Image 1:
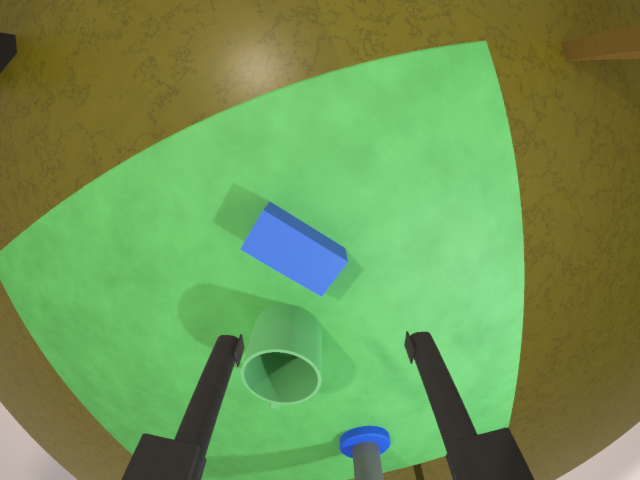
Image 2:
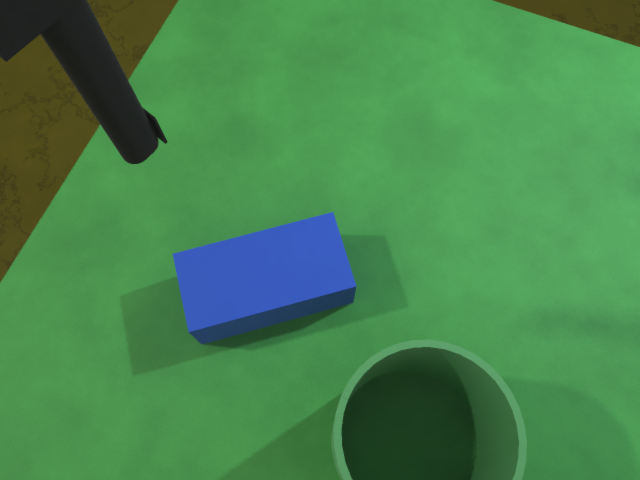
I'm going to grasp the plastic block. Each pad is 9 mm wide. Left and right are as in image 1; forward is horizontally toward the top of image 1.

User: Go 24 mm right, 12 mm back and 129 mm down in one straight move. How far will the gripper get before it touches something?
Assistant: All the way
